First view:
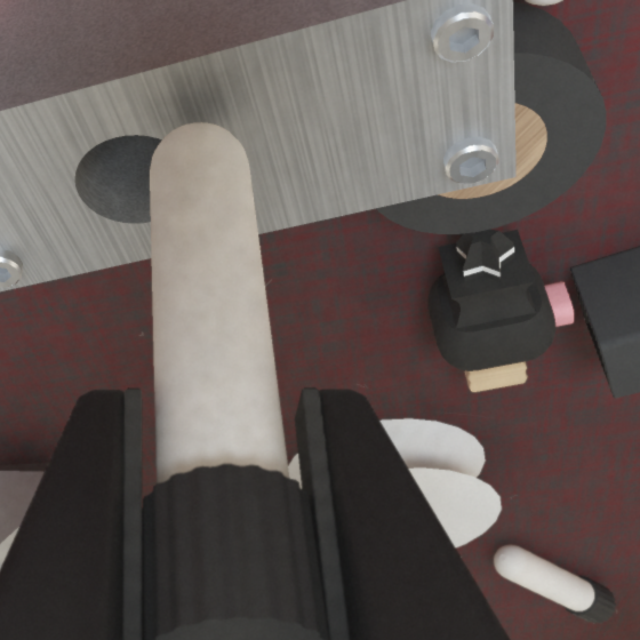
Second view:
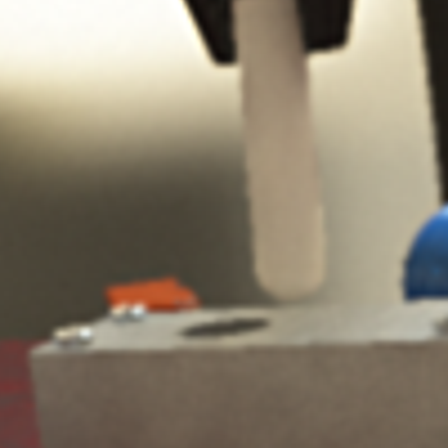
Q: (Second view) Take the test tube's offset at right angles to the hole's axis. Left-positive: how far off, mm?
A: -11.6 mm
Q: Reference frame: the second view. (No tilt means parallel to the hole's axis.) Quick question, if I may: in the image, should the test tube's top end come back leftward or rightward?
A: It should come back 2° leftward.
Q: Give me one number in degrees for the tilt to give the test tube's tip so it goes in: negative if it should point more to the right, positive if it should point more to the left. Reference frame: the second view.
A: -2°
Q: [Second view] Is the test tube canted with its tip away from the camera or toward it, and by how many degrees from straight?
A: Tip toward the camera, 2°
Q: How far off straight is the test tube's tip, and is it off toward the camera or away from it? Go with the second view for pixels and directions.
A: 2°, toward the camera
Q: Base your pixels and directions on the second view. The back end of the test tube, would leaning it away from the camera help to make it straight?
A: No
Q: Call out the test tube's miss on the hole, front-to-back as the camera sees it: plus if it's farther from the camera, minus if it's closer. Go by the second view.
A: +1.8 mm
